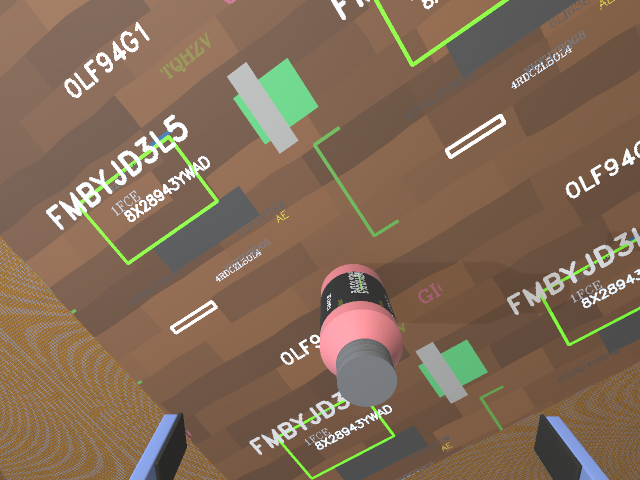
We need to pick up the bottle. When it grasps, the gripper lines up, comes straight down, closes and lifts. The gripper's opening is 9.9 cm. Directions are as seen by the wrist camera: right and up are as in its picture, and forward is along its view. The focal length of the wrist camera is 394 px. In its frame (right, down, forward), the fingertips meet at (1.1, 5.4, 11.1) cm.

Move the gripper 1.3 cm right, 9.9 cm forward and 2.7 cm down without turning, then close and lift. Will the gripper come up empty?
Yes

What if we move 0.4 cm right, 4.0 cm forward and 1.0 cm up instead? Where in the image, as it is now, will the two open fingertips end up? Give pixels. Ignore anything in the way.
(230, 353) and (488, 354)
